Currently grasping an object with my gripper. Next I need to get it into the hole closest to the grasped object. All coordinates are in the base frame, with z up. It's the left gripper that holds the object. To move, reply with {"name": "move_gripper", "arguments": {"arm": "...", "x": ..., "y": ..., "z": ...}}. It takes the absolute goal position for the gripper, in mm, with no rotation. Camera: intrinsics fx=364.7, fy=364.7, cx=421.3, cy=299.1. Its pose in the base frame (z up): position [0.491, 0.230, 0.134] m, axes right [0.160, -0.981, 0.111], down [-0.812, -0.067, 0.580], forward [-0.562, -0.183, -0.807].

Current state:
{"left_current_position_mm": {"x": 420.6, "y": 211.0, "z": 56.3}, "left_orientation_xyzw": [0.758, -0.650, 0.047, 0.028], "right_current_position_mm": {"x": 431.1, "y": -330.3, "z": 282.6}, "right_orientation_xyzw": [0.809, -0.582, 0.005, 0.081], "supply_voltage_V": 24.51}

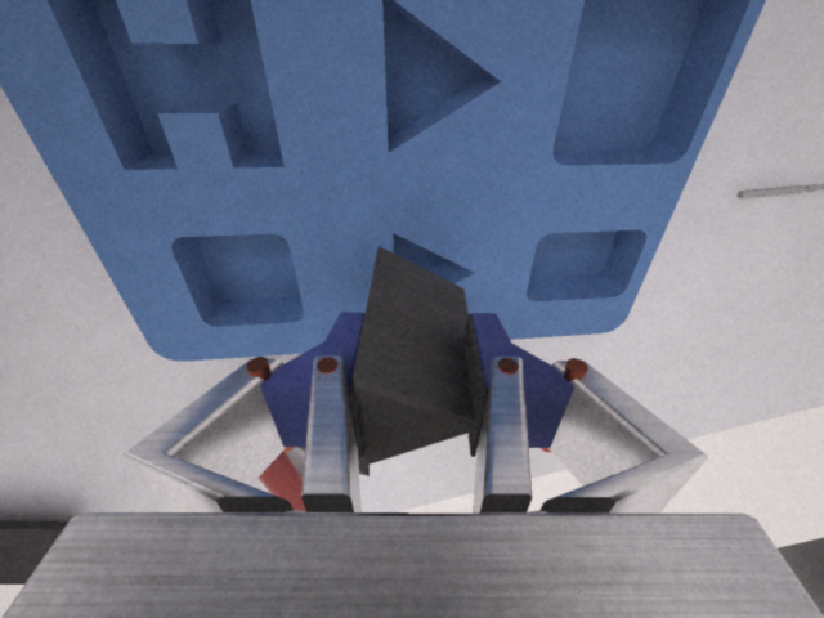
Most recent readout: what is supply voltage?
24.51 V
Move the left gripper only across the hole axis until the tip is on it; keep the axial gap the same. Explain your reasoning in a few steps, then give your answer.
Now at {"x": 420.6, "y": 211.0, "z": 56.3}
Move by {"x": 1.4, "y": -5.1, "z": 0.0}
x: 420.6 + 1.4 = 422.0
y: 211.0 - 5.1 = 205.9
z: 56.3 + 0.0 = 56.3
Answer: {"name": "move_gripper", "arguments": {"arm": "left", "x": 422.0, "y": 205.9, "z": 56.3}}
